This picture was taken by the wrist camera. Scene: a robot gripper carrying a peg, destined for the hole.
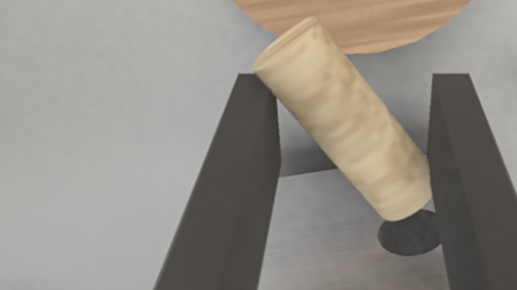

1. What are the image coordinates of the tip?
(408, 192)
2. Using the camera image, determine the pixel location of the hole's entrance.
(412, 231)
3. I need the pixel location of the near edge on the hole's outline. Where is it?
(416, 255)
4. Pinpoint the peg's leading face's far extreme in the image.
(405, 173)
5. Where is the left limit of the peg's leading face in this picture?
(379, 210)
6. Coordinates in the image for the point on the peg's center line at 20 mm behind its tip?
(355, 129)
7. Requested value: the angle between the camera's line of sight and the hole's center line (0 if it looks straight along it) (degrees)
50°
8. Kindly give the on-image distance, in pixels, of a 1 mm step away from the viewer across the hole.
2.8
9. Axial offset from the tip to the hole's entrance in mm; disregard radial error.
13.4 mm
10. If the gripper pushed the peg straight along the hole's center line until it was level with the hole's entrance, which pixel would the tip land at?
(416, 238)
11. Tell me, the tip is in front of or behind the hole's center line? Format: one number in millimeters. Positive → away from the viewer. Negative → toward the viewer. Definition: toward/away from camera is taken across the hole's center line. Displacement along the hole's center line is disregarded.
-2.7
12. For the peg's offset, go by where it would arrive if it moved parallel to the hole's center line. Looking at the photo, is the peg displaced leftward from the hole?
No
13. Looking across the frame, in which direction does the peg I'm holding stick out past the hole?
To the right.
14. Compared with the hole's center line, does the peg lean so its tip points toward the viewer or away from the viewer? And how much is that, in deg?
Toward, 3°
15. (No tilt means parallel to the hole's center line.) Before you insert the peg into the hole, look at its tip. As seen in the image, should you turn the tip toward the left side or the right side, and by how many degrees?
The left side, 26 degrees
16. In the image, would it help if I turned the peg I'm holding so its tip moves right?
No
